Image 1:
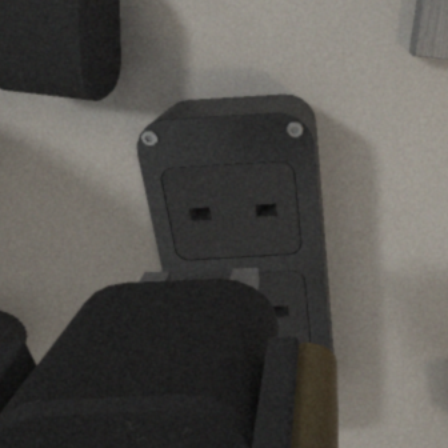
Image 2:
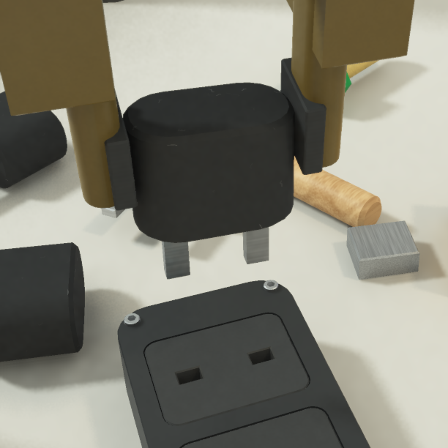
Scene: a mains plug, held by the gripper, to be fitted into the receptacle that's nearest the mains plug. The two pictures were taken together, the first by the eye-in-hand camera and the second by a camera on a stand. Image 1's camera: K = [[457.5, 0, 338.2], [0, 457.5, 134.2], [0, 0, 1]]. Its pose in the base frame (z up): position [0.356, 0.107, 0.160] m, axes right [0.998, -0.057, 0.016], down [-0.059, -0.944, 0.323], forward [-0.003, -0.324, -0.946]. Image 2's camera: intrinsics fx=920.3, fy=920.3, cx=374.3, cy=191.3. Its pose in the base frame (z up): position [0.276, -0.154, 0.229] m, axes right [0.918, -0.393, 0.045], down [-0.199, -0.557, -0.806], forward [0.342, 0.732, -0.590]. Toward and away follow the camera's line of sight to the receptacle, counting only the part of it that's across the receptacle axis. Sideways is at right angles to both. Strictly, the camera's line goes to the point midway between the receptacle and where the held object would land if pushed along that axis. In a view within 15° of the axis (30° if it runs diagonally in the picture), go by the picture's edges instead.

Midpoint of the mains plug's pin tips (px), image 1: (203, 275)
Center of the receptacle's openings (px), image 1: (233, 212)
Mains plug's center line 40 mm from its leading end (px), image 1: (146, 414)
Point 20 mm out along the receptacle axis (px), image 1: (219, 246)
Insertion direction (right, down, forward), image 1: [-0.02, -0.32, 0.95]
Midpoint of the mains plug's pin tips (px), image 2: (217, 266)
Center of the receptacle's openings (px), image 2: (226, 365)
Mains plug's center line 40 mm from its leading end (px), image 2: (211, 142)
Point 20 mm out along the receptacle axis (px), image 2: (222, 316)
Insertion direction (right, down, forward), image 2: [-0.04, 0.81, 0.59]
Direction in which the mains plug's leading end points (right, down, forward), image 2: [-0.06, 0.83, 0.56]
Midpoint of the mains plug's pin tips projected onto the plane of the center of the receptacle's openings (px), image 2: (224, 360)
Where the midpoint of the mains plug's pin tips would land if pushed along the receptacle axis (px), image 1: (232, 206)

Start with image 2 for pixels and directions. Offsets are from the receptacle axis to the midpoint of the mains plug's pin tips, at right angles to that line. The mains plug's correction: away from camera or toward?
Toward the camera.

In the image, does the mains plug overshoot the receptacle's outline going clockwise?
Yes.

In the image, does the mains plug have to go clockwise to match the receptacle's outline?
No.

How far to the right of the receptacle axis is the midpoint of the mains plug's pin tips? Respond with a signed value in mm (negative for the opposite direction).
0

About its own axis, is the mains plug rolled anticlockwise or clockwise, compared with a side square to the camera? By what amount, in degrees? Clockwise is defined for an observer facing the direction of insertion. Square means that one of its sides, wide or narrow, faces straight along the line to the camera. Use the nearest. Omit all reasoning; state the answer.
Anticlockwise, 11°

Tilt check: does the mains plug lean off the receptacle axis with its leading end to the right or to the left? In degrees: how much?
Left, 1°

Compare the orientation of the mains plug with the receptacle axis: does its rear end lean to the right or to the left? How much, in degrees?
Right, 1°

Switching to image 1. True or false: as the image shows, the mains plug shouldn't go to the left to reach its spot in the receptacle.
True

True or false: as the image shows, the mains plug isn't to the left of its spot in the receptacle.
False
